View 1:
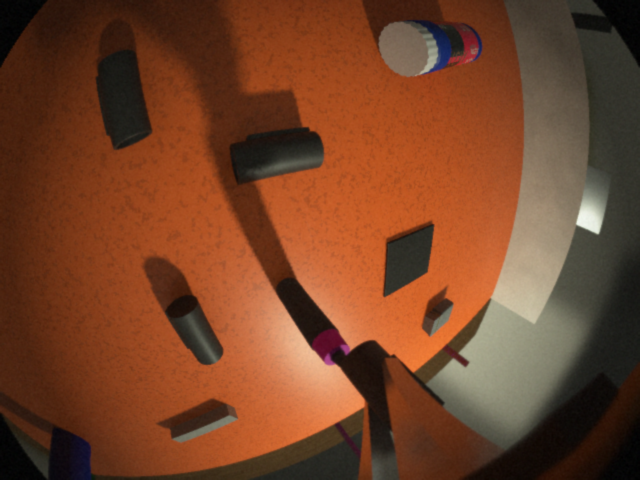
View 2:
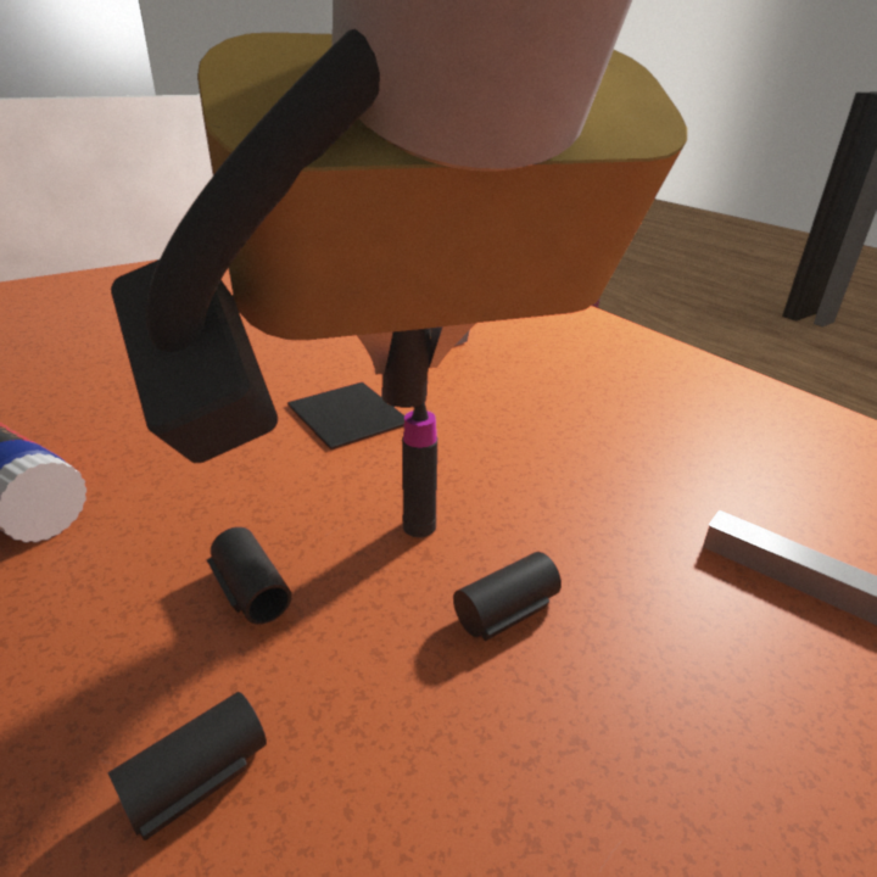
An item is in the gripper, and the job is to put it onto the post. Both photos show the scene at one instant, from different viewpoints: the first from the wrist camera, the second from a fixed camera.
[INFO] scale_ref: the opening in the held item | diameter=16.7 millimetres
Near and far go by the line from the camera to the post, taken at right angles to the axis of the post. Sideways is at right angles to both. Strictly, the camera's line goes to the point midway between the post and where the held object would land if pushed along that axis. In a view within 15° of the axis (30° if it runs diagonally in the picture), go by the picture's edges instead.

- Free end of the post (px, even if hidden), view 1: (345, 366)
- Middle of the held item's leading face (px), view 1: (359, 355)
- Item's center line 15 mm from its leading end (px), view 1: (380, 379)
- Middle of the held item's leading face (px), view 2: (404, 397)
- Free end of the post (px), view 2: (420, 403)
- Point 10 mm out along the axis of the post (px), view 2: (420, 382)
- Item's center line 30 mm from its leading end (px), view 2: (406, 333)
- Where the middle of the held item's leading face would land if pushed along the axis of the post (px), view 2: (404, 399)
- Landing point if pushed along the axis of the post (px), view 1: (357, 354)
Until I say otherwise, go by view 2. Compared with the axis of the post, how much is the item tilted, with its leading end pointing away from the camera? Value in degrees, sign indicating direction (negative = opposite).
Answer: -1
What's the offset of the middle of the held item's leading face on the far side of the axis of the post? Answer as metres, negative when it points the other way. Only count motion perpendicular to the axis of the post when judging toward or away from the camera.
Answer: 0.0032
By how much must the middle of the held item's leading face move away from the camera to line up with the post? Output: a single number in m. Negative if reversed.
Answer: -0.0032
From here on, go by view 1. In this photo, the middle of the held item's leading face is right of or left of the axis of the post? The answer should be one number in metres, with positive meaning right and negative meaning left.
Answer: 0.0075
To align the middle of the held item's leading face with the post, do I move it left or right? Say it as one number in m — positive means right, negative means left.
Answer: -0.0075
